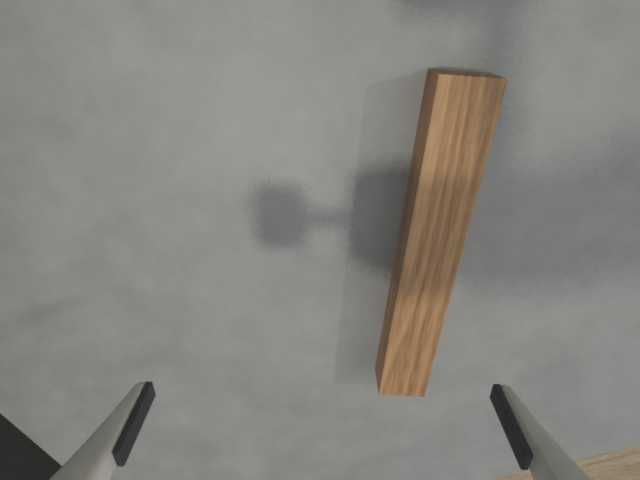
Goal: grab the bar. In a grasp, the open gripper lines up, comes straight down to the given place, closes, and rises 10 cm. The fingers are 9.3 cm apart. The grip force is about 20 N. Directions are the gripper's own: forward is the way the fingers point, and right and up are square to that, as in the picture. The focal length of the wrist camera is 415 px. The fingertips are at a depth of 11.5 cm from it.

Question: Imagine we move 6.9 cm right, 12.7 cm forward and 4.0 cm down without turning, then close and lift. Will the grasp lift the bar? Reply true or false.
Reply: true

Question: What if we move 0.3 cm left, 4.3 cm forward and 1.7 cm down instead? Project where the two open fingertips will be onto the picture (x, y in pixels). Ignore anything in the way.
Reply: [193, 331] and [434, 332]

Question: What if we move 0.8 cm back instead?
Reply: [144, 411] and [501, 413]

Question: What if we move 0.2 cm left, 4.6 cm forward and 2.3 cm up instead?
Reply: [183, 236] and [449, 237]

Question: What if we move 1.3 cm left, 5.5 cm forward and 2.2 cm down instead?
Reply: [181, 319] and [403, 321]
